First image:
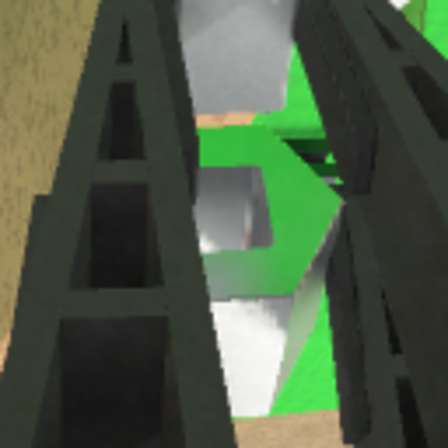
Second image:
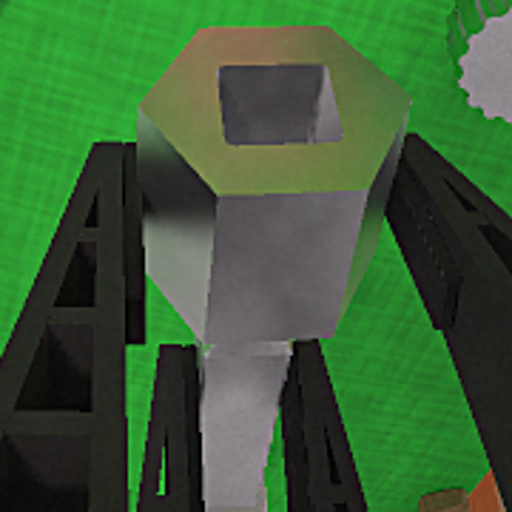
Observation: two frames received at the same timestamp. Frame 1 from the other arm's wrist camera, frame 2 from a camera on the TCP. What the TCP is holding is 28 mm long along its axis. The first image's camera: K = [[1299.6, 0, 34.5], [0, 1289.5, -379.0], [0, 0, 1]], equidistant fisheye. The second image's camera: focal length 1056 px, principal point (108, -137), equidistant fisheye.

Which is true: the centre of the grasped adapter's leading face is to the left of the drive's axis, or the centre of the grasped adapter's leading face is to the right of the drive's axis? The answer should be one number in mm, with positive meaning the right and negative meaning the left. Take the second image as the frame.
+0.5
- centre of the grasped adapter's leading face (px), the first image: (213, 207)
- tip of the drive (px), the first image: (218, 84)
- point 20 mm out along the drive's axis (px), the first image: (206, 197)
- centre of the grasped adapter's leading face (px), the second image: (257, 257)
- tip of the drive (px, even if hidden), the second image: (245, 312)
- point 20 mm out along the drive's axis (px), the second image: (258, 225)
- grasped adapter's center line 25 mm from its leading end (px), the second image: (276, 120)
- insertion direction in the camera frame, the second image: [0.01, 0.86, 0.50]
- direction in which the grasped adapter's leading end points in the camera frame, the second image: [0.01, 0.86, 0.50]
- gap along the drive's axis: 17.7 mm
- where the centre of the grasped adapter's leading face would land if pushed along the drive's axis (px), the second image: (245, 332)
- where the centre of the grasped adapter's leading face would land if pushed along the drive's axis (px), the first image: (224, 107)
